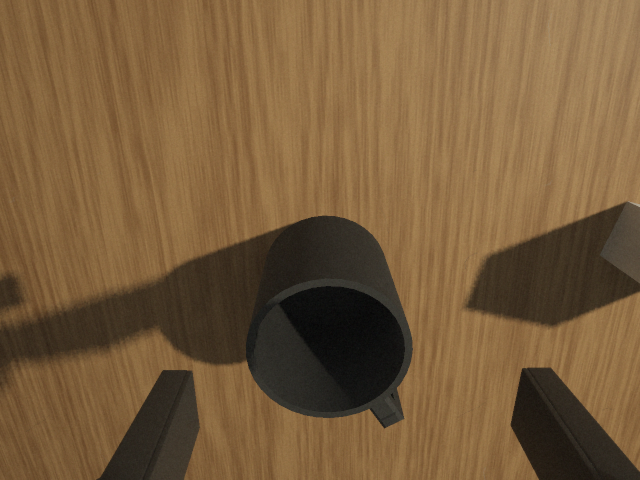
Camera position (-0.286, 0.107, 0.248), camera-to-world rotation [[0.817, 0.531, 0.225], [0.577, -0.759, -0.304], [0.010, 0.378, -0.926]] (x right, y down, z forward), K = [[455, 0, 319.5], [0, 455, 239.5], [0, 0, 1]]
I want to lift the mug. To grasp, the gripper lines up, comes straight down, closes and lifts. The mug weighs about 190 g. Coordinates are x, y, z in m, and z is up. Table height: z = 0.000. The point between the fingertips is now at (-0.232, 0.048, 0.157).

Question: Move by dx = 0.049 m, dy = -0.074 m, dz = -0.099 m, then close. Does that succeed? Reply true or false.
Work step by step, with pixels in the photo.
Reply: Open fingertips: (254, 402) and (406, 400)
Their height above the table: 0.058 m
Way in: clear.
The fingers overlap it by 0.021 m from their tips.
Width at the pads: 0.016 m
Once gripped, the pads press on it head-on.
Weight: about 190 g
Center of mass: (332, 309), 0.047 m horizontally from the middle of where it's gripped
The pads can hold that.
Answer: true
